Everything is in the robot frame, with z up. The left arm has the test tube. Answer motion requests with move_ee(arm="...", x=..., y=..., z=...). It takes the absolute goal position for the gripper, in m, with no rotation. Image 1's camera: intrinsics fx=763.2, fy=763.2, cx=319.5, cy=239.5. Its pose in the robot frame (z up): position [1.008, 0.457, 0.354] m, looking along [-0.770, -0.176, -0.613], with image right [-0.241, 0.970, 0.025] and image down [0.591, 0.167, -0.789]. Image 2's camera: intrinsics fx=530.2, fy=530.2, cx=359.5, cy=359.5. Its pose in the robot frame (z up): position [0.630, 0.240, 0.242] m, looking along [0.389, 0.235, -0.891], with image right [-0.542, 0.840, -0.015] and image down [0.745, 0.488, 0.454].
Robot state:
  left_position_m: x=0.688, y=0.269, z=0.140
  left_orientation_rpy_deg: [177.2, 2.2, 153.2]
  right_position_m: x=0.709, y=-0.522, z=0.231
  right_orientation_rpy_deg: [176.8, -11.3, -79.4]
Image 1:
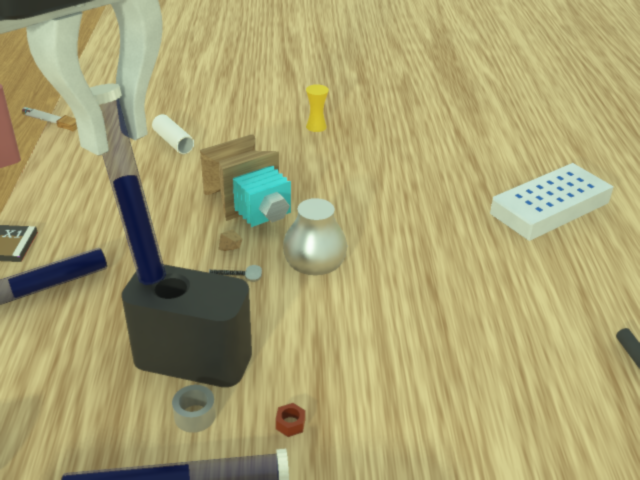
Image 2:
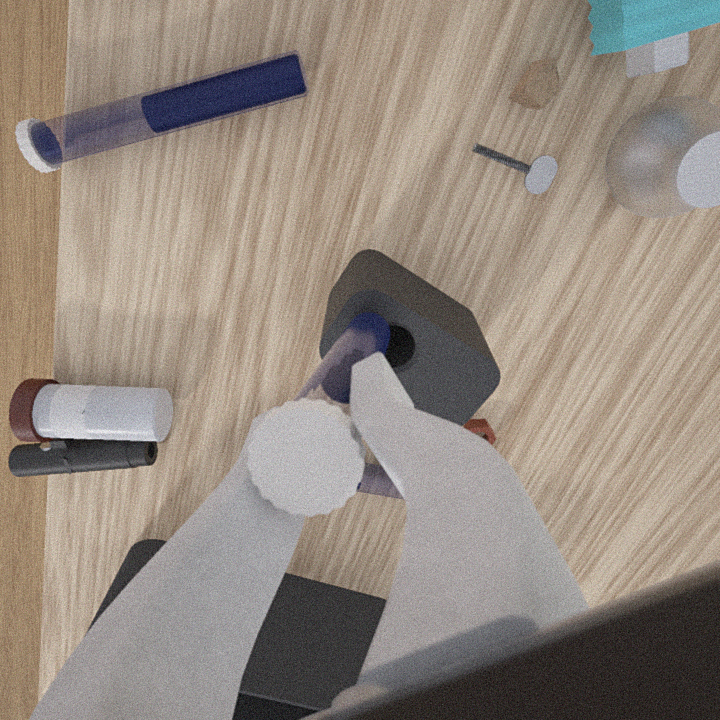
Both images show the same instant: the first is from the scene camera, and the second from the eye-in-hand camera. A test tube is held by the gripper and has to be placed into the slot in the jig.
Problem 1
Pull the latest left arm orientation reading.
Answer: [177.2, 2.2, 153.2]
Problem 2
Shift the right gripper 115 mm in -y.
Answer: move_ee(arm="right", x=0.709, y=-0.637, z=0.231)
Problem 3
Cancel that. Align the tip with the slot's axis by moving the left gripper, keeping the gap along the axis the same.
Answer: move_ee(arm="left", x=0.690, y=0.281, z=0.140)
